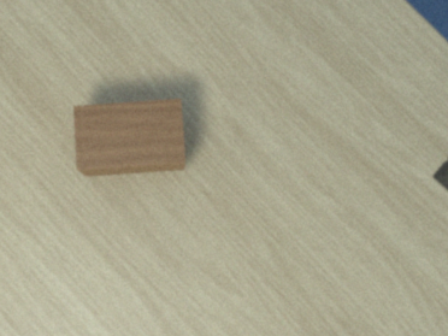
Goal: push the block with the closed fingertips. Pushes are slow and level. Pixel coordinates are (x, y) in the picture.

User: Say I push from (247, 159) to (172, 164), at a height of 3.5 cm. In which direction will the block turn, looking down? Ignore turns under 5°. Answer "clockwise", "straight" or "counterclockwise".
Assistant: clockwise
